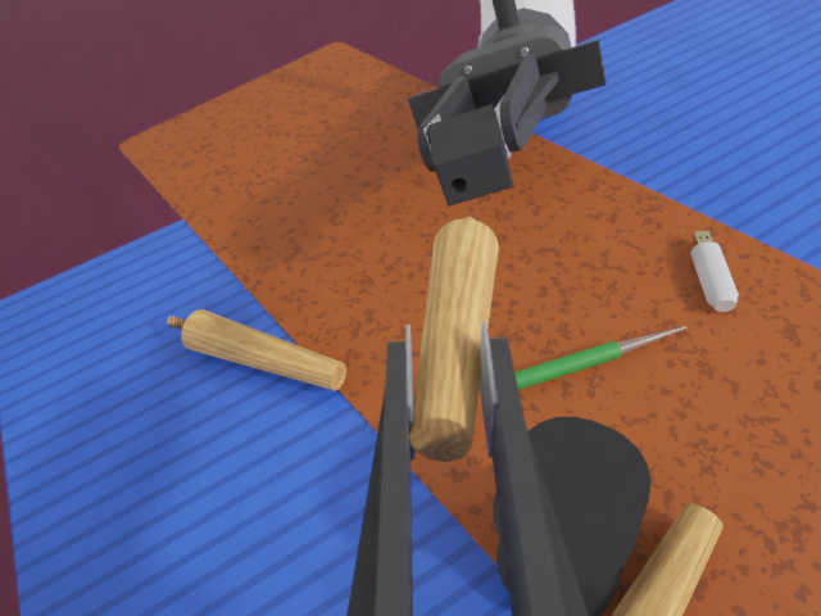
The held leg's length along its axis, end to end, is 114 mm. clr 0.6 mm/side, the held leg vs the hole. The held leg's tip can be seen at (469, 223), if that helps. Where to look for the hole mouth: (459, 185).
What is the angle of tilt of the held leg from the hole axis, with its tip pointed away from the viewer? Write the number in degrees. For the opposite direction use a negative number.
9
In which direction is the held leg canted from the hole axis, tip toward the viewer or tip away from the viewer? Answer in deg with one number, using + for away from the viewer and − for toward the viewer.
9
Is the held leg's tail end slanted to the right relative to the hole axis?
No
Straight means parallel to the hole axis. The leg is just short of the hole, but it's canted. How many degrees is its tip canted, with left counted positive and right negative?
-7°
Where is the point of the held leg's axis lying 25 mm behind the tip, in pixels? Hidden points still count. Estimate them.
(464, 254)
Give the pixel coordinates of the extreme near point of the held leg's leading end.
(468, 216)
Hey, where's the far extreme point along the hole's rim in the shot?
(460, 192)
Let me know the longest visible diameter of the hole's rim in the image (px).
17
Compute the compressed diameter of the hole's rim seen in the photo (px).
14
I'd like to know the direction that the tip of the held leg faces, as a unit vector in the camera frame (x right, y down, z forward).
[0.14, -0.56, 0.82]
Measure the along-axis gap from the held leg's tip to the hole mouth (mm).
28.6
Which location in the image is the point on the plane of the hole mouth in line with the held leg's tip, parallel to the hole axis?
(463, 185)
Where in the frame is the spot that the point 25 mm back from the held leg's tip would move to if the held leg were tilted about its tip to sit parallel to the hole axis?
(474, 262)
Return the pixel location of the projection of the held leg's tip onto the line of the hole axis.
(464, 223)
